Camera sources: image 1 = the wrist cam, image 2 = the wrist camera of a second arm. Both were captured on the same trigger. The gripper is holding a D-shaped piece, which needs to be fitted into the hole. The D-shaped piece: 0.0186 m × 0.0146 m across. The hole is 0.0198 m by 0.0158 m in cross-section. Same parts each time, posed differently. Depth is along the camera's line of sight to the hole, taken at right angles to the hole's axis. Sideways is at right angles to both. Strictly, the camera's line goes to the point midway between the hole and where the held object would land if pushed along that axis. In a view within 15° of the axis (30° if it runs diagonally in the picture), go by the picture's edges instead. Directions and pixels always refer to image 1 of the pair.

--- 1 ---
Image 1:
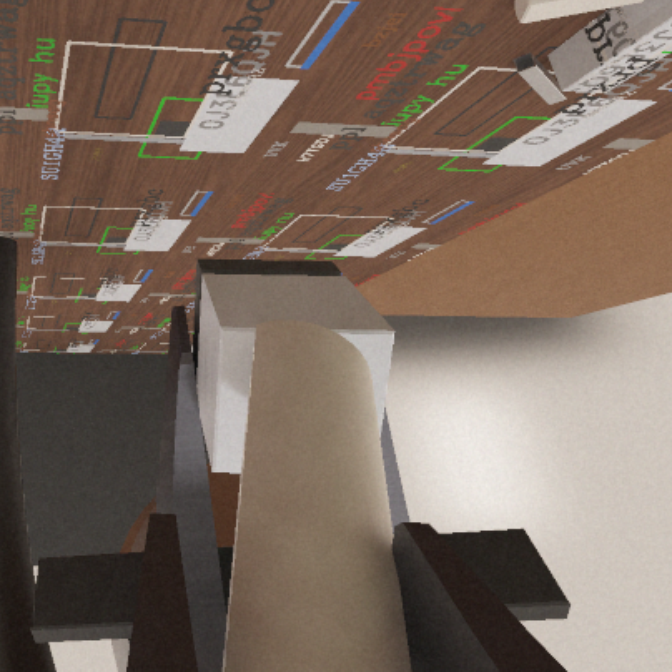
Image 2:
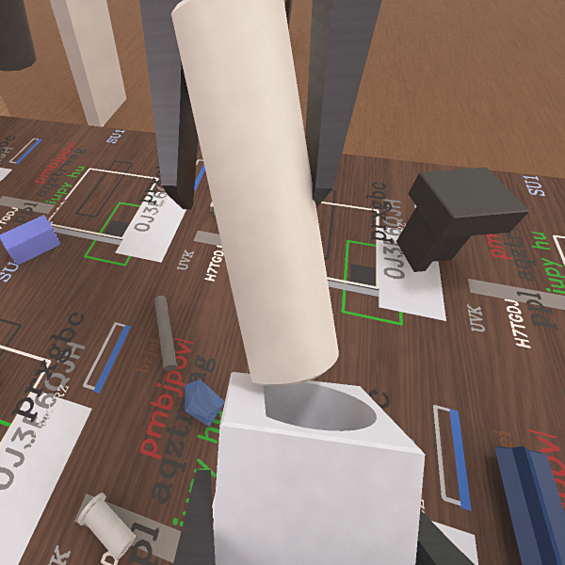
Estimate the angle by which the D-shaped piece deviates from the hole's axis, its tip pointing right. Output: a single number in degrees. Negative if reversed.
19
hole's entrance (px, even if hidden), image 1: (300, 405)
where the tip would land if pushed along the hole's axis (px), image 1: (285, 355)
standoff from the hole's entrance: 4 mm

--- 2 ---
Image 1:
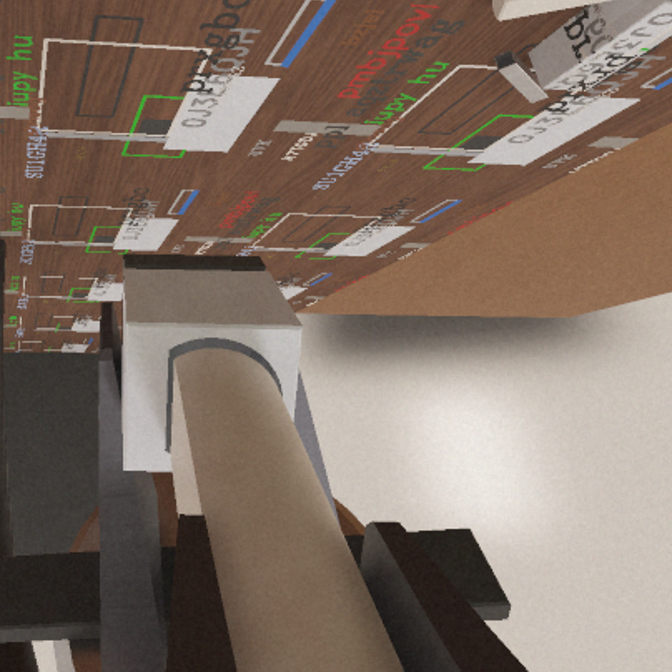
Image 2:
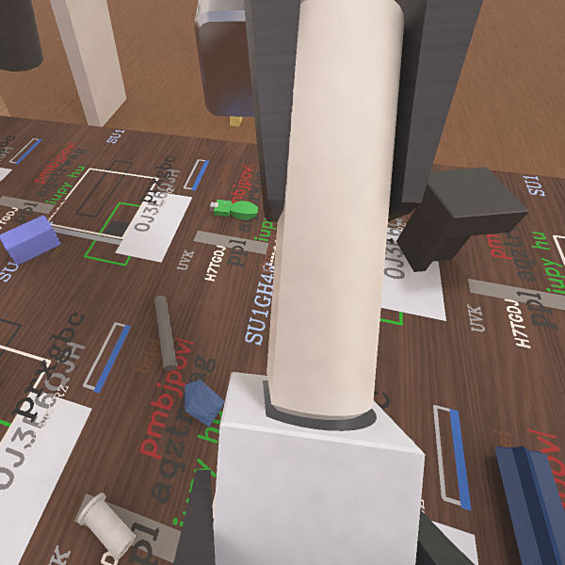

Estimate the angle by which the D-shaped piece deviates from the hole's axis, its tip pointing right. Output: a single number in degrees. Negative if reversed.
0
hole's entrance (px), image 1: (209, 402)
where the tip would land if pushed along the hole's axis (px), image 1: (209, 402)
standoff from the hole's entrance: 1 mm

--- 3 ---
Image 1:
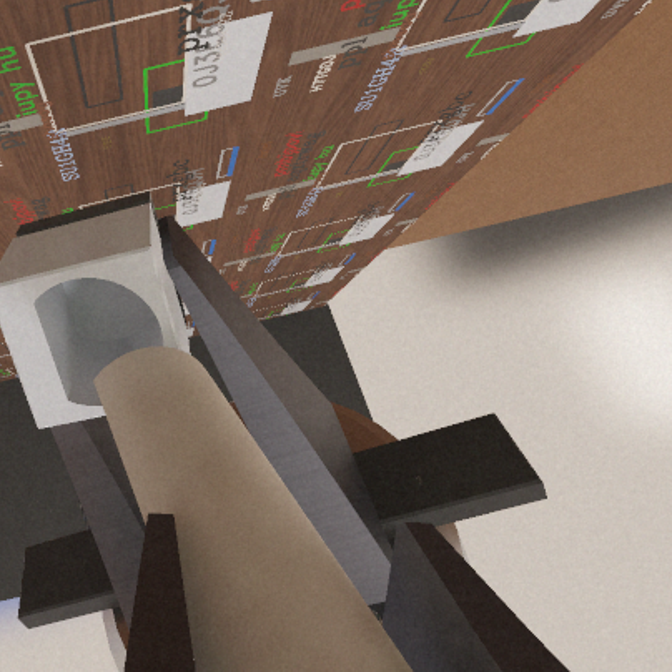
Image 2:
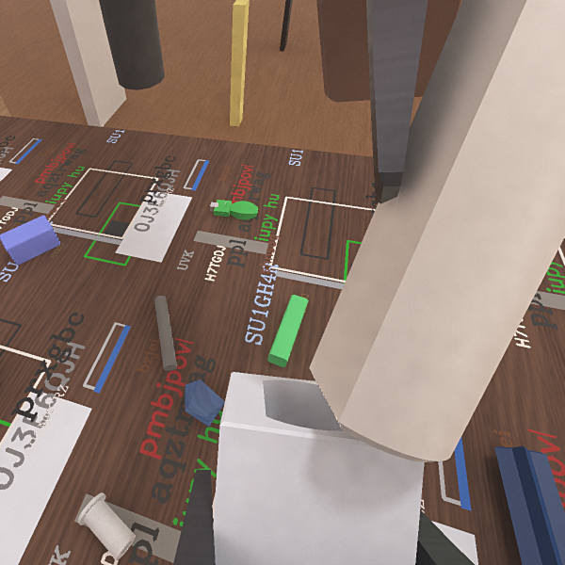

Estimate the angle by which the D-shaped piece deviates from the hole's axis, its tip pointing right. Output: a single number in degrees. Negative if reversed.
-17
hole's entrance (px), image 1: (91, 343)
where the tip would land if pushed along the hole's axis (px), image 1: (146, 392)
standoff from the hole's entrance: 3 mm

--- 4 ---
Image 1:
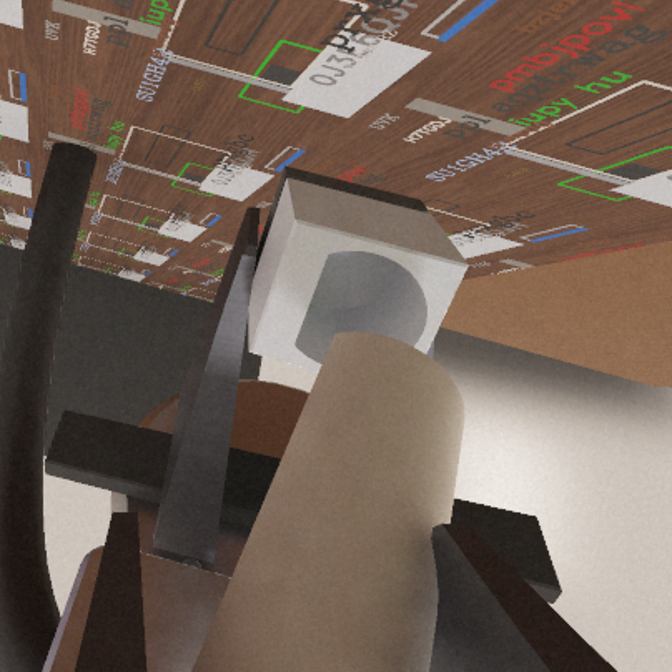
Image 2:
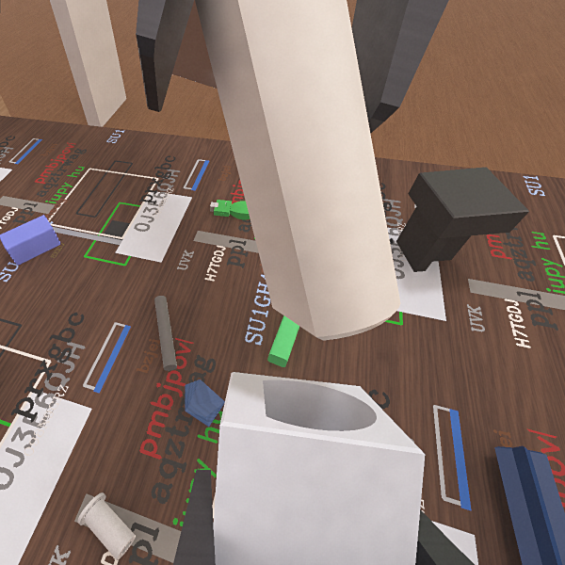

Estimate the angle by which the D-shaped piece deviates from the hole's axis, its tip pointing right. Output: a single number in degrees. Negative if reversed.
22
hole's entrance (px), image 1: (351, 312)
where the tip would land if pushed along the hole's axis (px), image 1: (360, 329)
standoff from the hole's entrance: 14 mm

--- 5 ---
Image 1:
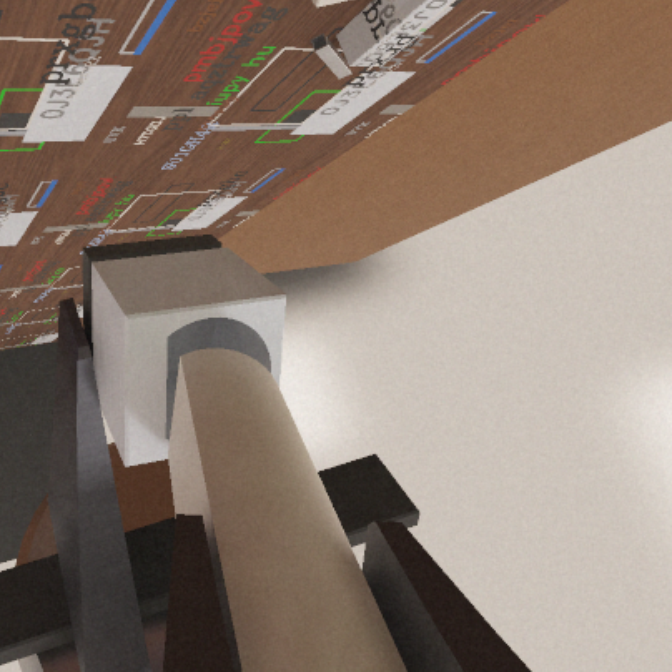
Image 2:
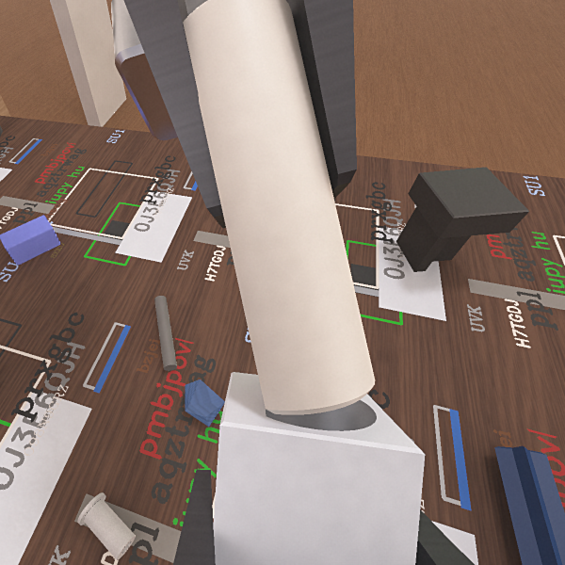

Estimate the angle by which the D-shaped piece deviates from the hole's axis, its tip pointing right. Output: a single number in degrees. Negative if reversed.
13
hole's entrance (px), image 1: (206, 382)
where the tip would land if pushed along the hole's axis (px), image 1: (205, 396)
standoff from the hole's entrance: 2 mm
